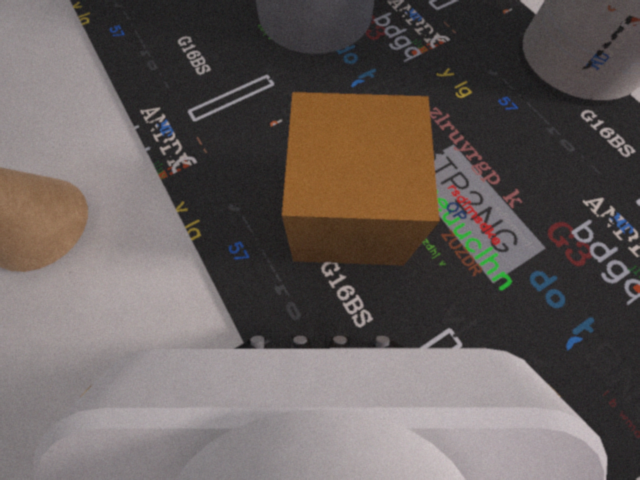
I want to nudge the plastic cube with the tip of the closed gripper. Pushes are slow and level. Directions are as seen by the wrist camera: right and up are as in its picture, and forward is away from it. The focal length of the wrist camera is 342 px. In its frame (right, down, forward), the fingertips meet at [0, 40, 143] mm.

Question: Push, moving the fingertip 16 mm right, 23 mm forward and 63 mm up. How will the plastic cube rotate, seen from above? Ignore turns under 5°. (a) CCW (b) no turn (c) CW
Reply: b
